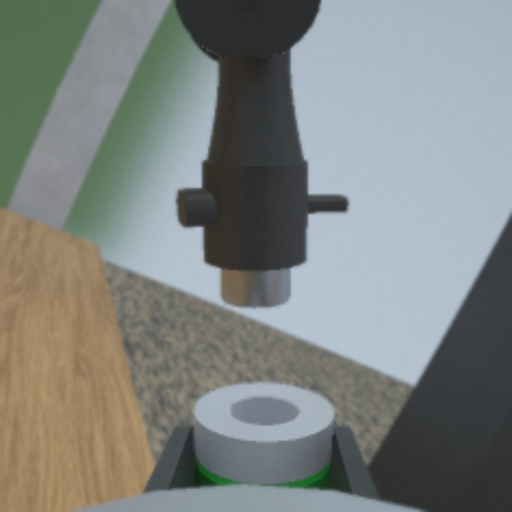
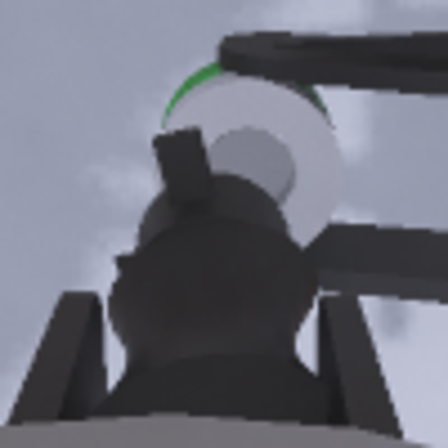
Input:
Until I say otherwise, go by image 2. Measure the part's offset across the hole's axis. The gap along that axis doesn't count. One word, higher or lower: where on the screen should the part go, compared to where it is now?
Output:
higher
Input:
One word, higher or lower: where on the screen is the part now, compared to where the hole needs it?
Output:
lower
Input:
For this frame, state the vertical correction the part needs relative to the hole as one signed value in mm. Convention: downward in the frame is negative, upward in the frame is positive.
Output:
+2.0 mm
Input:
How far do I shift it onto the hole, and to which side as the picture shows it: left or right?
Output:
4.7 mm to the right
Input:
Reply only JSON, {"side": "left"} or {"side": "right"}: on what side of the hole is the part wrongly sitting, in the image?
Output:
{"side": "left"}
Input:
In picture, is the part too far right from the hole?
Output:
No
